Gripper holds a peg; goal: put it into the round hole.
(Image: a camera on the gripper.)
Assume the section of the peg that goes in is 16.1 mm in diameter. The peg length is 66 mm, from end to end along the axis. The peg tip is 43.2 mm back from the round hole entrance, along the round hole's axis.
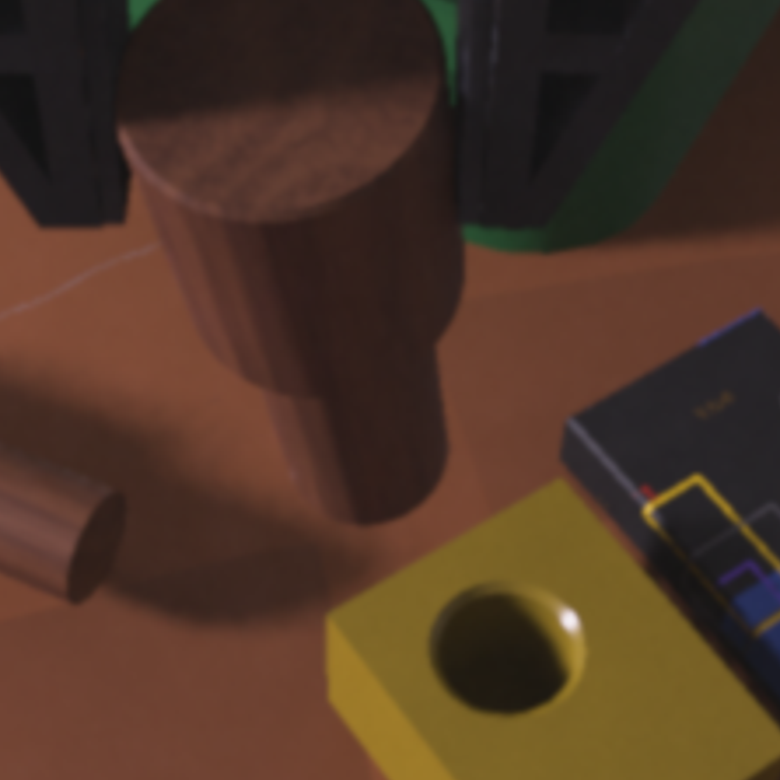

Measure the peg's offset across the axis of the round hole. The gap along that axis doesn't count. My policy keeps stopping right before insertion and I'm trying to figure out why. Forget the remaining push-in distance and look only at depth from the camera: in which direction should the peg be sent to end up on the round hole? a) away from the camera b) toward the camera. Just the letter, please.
a
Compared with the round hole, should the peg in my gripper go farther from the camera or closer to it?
It should go farther from the camera.
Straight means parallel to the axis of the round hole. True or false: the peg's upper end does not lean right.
true
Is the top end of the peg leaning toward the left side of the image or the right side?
Left side
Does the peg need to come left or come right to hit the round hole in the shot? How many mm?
Right, 16.9 mm
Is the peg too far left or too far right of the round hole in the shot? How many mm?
Left, 16.9 mm
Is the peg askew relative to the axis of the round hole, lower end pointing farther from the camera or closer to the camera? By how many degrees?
12° farther
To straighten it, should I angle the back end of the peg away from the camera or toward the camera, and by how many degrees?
Away from the camera, 12 degrees
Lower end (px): (367, 449)
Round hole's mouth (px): (507, 648)
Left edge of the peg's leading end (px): (287, 445)
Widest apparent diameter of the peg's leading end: 162 px
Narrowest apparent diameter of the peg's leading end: 148 px
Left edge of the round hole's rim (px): (437, 642)
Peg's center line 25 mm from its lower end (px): (340, 338)
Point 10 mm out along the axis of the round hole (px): (513, 606)
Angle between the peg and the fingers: 20°
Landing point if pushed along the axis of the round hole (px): (364, 656)
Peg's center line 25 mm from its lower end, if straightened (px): (370, 287)
